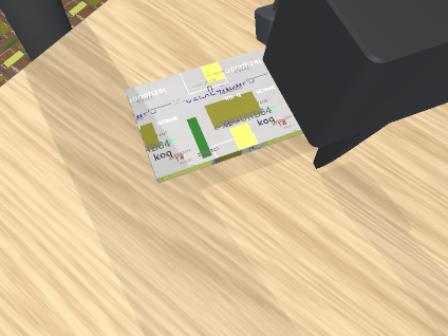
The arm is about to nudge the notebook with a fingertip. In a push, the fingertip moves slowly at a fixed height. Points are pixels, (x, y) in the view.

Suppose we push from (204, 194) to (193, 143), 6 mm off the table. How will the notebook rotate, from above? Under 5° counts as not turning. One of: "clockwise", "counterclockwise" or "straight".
clockwise
